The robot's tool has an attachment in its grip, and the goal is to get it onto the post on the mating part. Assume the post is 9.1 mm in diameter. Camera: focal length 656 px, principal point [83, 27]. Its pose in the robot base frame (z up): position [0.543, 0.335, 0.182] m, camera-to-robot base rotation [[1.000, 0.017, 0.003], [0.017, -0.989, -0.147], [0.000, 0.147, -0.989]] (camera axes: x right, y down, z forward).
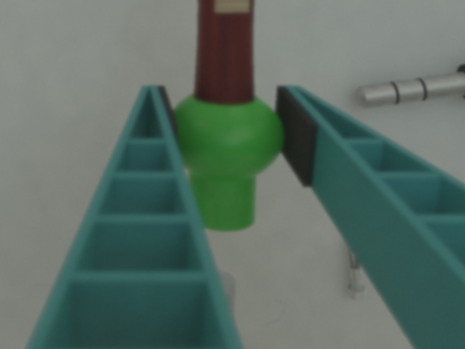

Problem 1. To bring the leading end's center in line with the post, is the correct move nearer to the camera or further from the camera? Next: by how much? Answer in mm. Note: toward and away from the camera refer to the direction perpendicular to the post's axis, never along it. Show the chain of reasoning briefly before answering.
Leading end at [221, 217], post at [214, 279]
Gap along the axis ≈ 16.6 mm
Pushed straight on, it lands at [218, 290]
Its miss has a component of 10.6 px nearer to the camera
Scale that way ≈ 2.42 px/mm
Offset = 10.6 / 2.42 = 4.4 mm
Final answer: 4.4 mm further
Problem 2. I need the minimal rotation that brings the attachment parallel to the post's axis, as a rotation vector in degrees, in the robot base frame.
[0, 0, -1]
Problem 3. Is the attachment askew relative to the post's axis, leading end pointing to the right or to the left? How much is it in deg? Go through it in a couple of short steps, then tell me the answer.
Leading end at [221, 217]
30 mm back along its center line: [224, 77]
If it were straight, that would be at [225, 77]
The difference has a component of 1.7 px to the left
At about 5.04 px/mm, that's 1.7 / 5.04 = 0.3 mm
Its rear end leans asin(0.3 / 30) = 1° that way, so its leading end points to the right
Final answer: 1 deg right
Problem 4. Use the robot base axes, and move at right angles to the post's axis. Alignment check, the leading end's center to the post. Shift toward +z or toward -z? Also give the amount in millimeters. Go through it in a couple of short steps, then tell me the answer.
Move to the right ≈ -0.9 mm, along [0.98, 0.02, 0.21]
Move further from the camera ≈ 4.4 mm, along [0.21, 0.00, -0.98]
z: -0.9 × 0.21 + 4.4 × -0.98 = -4.5 mm
Final answer: 4.5 mm -z
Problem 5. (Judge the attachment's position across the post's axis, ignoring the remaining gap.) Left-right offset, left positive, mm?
-0.9 mm
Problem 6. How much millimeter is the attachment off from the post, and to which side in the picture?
0.9 mm to the right
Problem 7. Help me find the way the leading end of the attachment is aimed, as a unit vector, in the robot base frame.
[0.03, -1.00, 0.00]
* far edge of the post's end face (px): [215, 269]
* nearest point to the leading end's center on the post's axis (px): [217, 208]
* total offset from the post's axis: 4.5 mm
